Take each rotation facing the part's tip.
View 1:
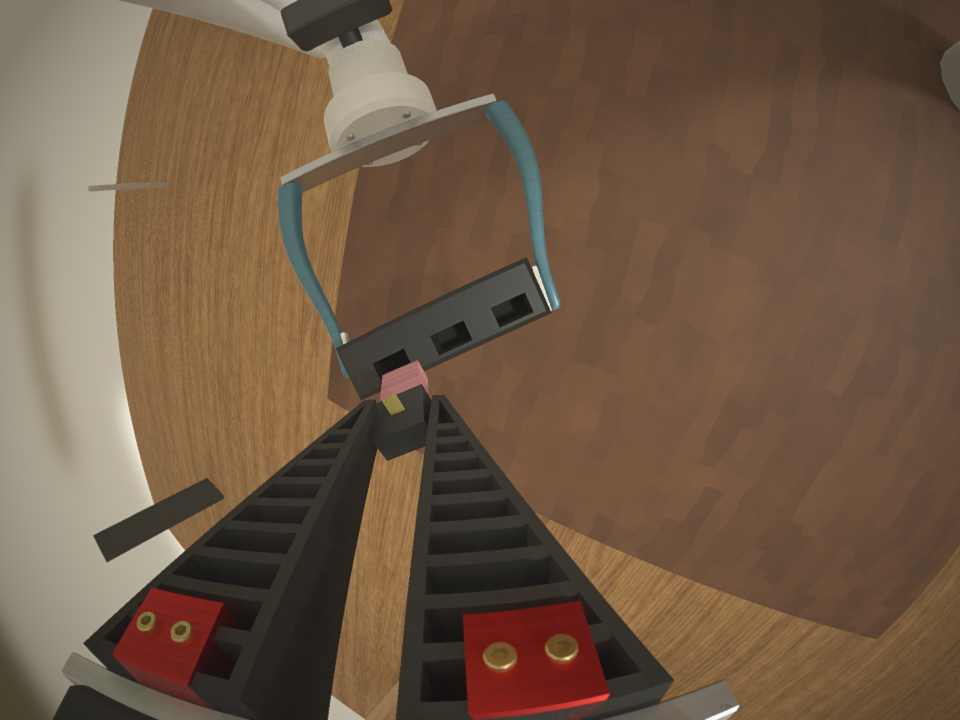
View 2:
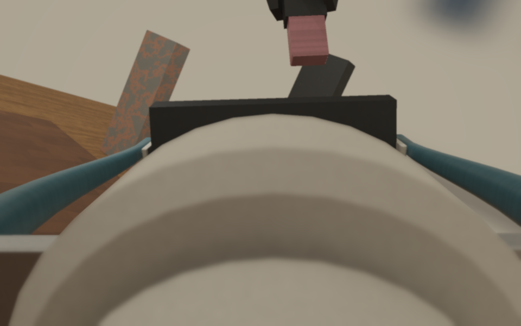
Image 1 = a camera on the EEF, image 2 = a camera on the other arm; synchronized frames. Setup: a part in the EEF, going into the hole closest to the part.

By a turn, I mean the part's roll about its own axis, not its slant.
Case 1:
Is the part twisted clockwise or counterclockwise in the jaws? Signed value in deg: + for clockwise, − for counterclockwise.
19
